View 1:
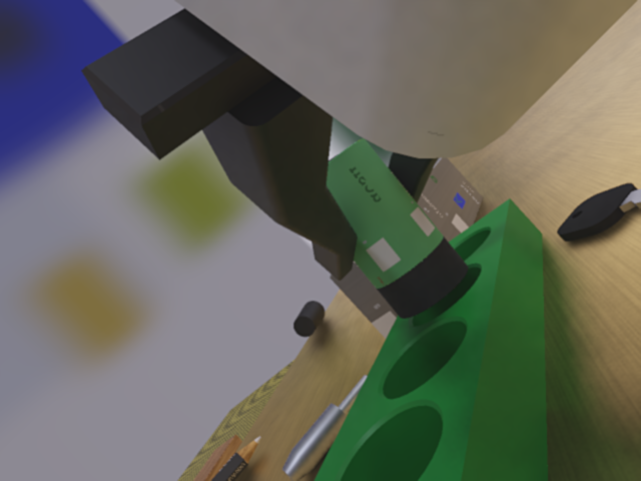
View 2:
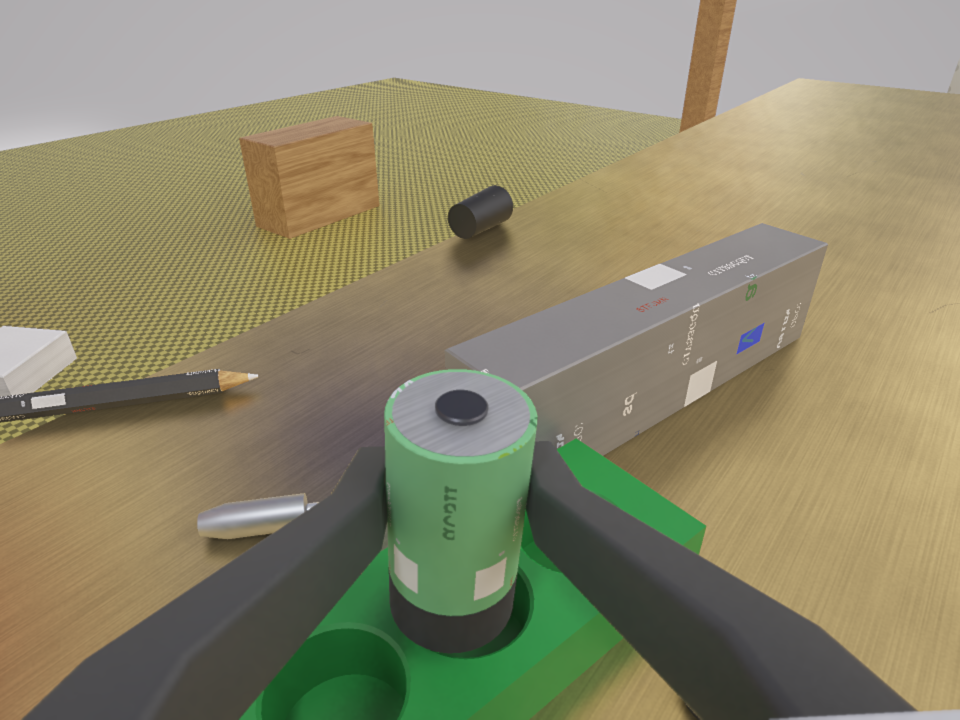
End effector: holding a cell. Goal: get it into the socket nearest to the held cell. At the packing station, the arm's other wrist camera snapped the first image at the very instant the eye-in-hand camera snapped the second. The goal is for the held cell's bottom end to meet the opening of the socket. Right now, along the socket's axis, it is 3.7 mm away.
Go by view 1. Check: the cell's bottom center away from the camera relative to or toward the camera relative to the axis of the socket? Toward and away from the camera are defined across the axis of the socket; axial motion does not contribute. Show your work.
View 1: bottom at (433, 292), socket at (443, 294)
View 2: bottom at (451, 598), socket at (467, 597)
Let g be the gap along the axis, d the offset away from view 1's camera, and s the offset to the right in view 1
s ≈ -1.9 mm
In view 1 it looks 2.5 mm out along the axis: 0.96 g + 0.28 d = 2.5
In view 2 it looks 0.1 mm out along the axis: 0.61 g + 0.72 d - 0.33 s = 0.1
Solving: g = 3.7 mm, d = -3.9 mm
So: Toward
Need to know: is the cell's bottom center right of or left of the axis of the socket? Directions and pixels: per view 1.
Left
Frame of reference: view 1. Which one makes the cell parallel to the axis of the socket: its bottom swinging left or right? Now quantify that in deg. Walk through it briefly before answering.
Bottom at (433, 292)
30 mm back along its center line: (371, 216)
If it were straight, that would be at (367, 220)
The difference has a component of 5.8 px right
At about 3.27 px/mm, that's 5.8 / 3.27 = 1.8 mm
Its top leans asin(1.8 / 30) = 3° that way, so its bottom points left
So: 3 degrees right
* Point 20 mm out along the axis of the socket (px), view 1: (401, 247)
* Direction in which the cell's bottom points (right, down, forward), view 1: [0.63, 0.78, 0.00]
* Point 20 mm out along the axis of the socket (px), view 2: (466, 533)
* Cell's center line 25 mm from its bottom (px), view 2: (455, 514)
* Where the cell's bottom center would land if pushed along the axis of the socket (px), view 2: (451, 609)
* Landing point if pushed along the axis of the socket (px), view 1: (441, 300)
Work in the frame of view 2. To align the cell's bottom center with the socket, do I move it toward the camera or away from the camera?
Away
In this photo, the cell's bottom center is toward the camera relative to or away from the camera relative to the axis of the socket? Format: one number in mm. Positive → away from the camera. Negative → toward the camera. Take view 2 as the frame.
-2.7
